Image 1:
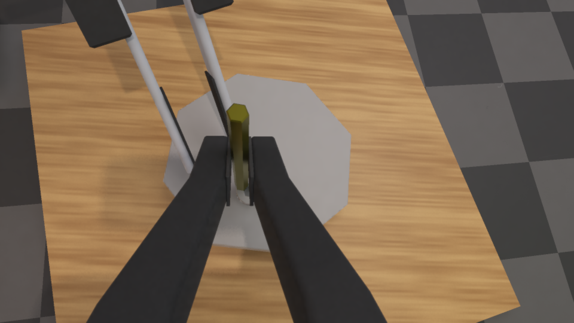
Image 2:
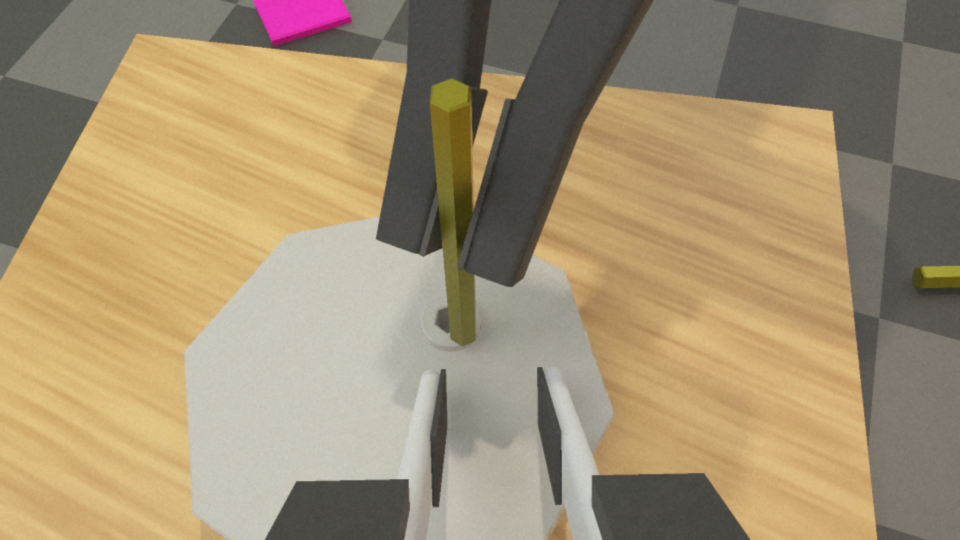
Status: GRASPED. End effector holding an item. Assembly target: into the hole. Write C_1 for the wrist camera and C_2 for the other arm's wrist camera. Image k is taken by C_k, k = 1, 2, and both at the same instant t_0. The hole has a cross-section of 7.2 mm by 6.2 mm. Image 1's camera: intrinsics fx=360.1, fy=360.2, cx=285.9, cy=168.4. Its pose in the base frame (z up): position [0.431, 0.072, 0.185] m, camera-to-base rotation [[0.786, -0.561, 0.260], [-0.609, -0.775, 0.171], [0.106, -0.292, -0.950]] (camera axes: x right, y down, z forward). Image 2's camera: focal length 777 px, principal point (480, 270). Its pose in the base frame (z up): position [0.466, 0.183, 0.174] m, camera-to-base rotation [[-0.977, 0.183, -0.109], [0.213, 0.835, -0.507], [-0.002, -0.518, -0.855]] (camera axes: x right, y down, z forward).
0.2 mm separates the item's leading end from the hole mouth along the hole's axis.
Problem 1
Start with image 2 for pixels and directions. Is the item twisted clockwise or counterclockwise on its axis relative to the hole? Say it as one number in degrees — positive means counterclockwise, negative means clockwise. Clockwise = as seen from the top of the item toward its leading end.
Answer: 6
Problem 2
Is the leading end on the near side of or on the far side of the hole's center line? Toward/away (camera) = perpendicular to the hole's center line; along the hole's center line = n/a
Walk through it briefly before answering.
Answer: Image 2: leading end at (463, 334), hole at (450, 318)
Image 1: leading end at (241, 184), hole at (250, 190)
Let g be the gap along the axis, d the offset away from image 2's camera, and s the offset to the right in image 2
s ≈ 2.6 mm
In image 2 it looks -3.7 mm out along the axis: 0.47 g + 0.89 d - 0.01 s = -3.7
In image 1 it looks 2.3 mm out along the axis: 0.24 g - 0.84 d - 0.49 s = 2.3
Solving: g = 0.2 mm, d = -4.2 mm
So: Near side
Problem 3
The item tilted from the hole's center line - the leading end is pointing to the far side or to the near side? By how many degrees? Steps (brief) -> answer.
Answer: Leading end at (463, 334)
50 mm back along its center line: (456, 200)
If it were straight, that would be at (457, 197)
The difference has a component of 2.0 px to the near side
At about 4.92 px/mm, that's 2.0 / 4.92 = 0.4 mm
Its top leans asin(0.4 / 50) = 0° that way
So: 0°
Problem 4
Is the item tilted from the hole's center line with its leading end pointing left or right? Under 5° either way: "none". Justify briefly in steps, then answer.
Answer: Leading end at (463, 334)
50 mm back along its center line: (456, 200)
If it were straight, that would be at (457, 197)
The difference has a component of 1.1 px left
At about 6.1 px/mm, that's 1.1 / 6.1 = 0.2 mm
Its top leans asin(0.2 / 50) = 0° that way
So: none
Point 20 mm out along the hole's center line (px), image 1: (251, 178)
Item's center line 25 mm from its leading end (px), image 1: (240, 168)
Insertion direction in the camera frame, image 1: [-0.11, 0.29, 0.95]
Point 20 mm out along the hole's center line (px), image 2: (447, 272)
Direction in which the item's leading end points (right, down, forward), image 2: [0.01, 0.51, 0.86]
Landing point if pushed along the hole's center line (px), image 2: (463, 334)
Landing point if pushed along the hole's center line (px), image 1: (241, 184)
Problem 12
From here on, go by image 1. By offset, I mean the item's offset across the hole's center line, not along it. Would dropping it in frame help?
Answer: Yes
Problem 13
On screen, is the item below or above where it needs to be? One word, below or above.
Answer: above
